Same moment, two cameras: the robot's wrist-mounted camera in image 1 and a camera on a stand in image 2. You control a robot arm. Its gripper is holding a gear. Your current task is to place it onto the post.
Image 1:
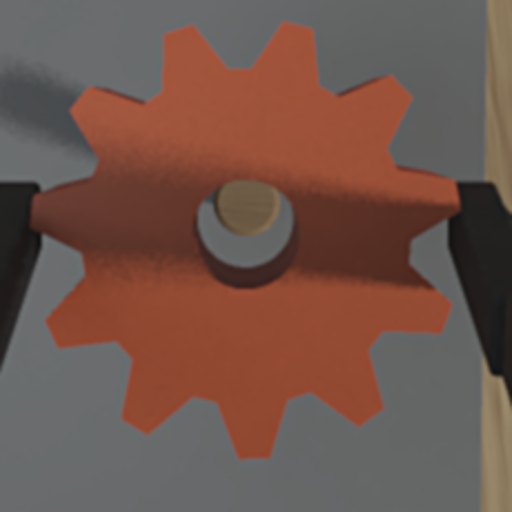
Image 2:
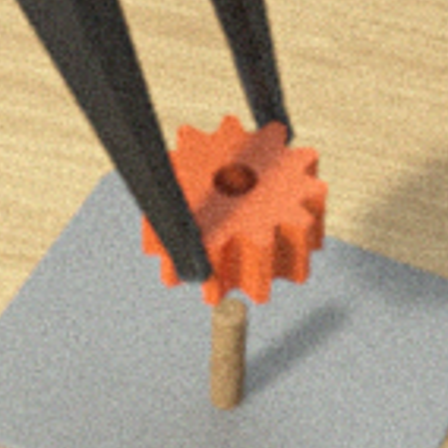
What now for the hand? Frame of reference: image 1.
It's lined up and straight, so slide it straight on.
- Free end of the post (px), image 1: (246, 202)
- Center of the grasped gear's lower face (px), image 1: (245, 218)
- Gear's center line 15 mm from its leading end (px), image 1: (245, 229)
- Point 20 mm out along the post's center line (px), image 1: (246, 213)
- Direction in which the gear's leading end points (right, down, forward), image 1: [0.00, 0.12, 0.99]
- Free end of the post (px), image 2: (230, 308)
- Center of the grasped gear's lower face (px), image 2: (232, 237)
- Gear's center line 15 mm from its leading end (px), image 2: (234, 197)
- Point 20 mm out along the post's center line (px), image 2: (231, 258)
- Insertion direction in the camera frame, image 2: [-0.03, 0.78, 0.63]
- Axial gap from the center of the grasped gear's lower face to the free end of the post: 27.8 mm
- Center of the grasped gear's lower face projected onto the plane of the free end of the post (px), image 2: (230, 308)
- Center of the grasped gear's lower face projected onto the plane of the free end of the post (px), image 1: (245, 202)
